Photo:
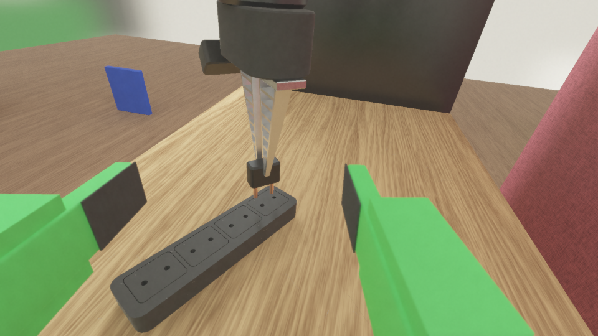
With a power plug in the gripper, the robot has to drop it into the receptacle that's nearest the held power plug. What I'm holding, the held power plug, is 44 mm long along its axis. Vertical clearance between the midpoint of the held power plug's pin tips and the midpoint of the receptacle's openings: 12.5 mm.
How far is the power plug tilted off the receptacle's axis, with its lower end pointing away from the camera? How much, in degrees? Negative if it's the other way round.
0
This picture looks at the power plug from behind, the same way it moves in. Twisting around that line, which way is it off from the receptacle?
Clockwise.
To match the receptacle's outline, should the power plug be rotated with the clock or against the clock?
against
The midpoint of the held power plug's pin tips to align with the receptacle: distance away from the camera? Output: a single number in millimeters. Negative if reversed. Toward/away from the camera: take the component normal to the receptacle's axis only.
4.4
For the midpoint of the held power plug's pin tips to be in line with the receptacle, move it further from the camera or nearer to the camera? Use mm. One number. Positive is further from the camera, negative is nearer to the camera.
4.4
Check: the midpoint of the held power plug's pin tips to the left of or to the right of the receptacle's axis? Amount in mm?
Left, 5.2 mm
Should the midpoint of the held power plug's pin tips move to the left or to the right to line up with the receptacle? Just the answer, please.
Right
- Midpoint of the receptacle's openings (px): [268, 201]
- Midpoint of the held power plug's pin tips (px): [263, 195]
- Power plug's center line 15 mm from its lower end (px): [263, 184]
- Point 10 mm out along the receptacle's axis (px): [268, 194]
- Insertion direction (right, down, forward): [-0.07, 0.83, 0.55]
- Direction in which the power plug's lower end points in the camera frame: [-0.07, 0.83, 0.55]
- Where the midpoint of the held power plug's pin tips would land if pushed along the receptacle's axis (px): [263, 203]
